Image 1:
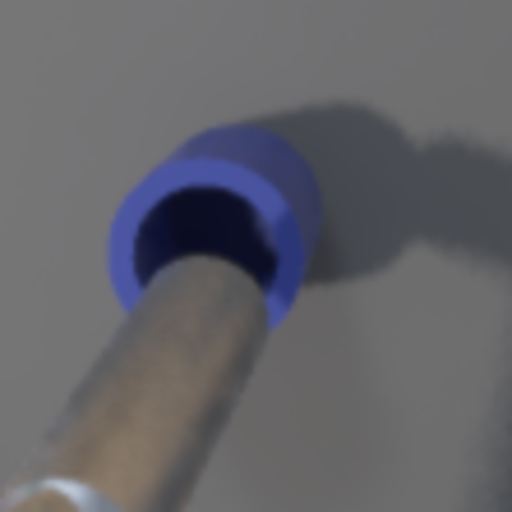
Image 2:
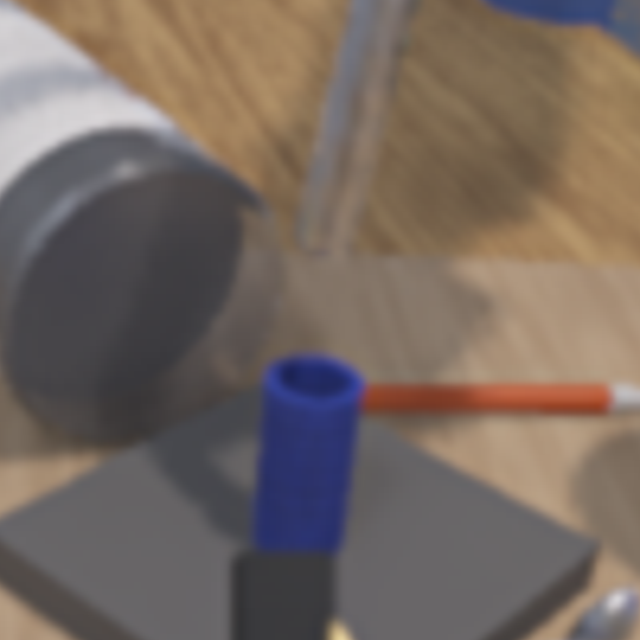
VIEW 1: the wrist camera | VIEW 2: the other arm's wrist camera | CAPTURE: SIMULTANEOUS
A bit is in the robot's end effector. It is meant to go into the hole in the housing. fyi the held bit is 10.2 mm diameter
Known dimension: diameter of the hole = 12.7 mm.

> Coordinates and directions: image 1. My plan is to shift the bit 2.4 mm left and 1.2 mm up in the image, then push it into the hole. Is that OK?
Not yet. Tilt the bit's tail end 4.5 deg right and 7.2 deg up in the image, pivoting on its leading end. Then make that move, and slide it straight in.
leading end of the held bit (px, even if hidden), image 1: [206, 317]
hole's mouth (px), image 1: [205, 258]
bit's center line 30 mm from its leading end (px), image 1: [129, 448]
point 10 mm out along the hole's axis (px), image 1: [193, 275]
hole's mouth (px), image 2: [314, 379]
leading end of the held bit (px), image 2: [321, 246]
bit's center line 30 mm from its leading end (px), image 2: [366, 74]
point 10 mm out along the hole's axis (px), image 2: [319, 327]
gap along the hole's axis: 23.8 mm
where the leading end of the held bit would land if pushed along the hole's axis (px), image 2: [308, 371]
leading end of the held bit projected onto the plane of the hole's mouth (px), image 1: [232, 271]
